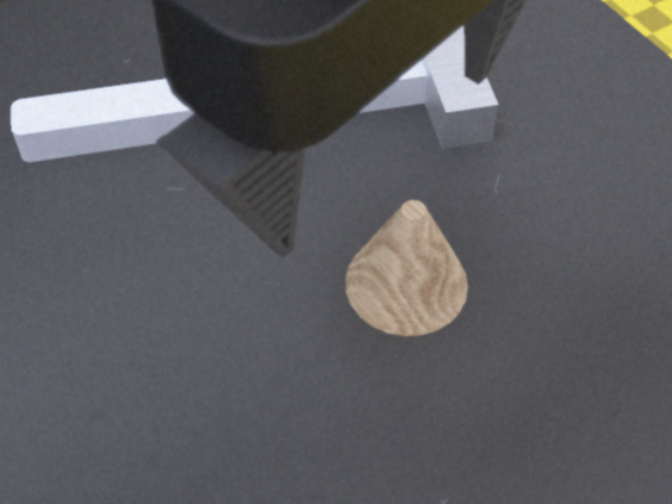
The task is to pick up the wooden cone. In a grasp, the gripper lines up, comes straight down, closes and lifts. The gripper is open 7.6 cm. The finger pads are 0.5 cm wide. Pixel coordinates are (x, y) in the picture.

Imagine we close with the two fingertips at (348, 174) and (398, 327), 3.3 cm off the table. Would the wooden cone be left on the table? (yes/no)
yes
